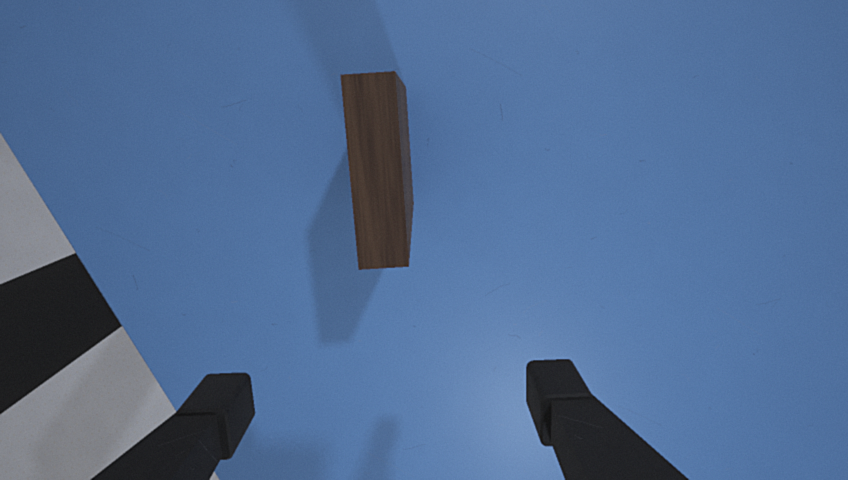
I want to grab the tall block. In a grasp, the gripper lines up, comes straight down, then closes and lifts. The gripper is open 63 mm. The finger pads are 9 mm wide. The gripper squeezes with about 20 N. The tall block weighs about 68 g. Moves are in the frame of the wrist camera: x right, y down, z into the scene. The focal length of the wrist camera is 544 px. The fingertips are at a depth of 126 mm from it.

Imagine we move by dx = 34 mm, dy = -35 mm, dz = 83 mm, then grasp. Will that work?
No

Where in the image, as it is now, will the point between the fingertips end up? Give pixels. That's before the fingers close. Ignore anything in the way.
[491, 238]

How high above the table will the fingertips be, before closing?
81 mm
